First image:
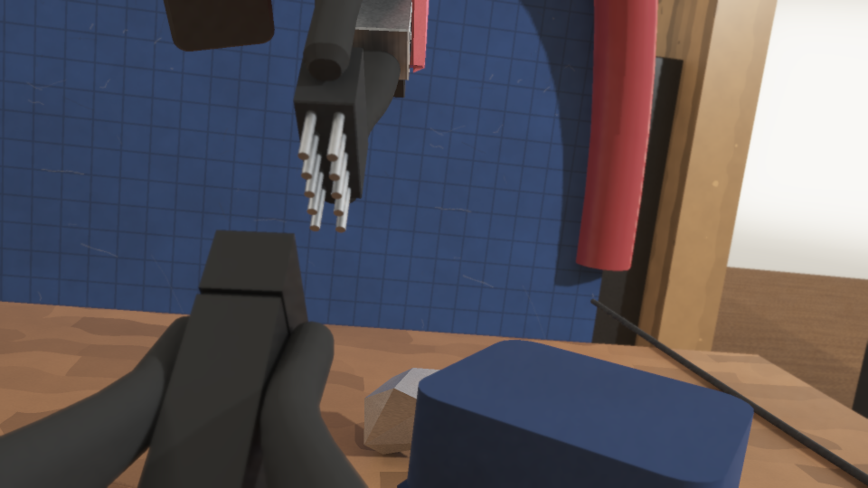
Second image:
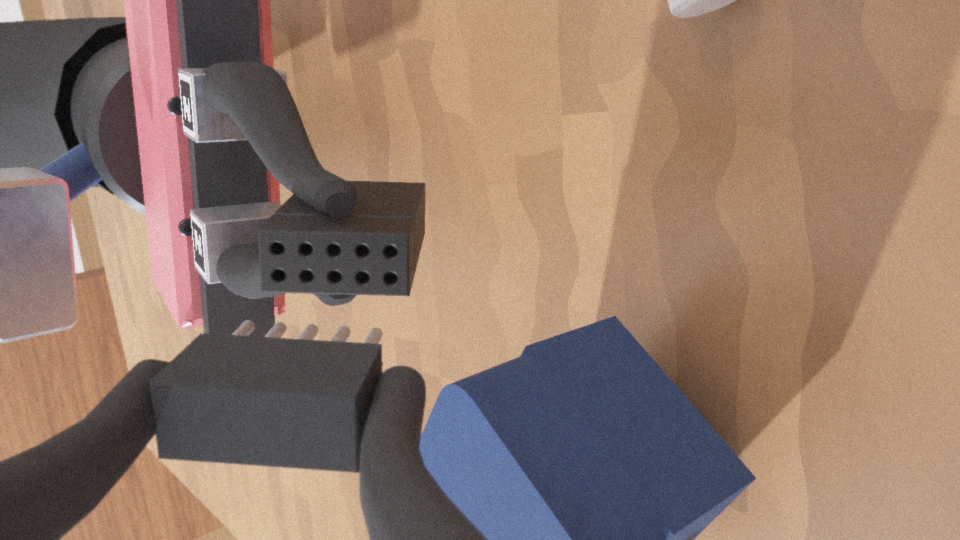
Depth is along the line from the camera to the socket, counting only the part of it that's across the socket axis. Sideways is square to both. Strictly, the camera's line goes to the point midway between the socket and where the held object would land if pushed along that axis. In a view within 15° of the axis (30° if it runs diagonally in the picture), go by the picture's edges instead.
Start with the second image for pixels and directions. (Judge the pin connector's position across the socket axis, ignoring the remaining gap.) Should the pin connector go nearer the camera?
Yes
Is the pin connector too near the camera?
No
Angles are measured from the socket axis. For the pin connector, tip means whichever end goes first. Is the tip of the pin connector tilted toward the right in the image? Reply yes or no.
yes
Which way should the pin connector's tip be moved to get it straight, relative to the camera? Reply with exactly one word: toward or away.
away
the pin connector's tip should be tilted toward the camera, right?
no
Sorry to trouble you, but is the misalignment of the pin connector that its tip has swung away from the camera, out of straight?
No
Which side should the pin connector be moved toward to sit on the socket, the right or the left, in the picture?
left
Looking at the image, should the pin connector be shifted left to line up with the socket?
Yes
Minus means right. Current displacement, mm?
-3 mm
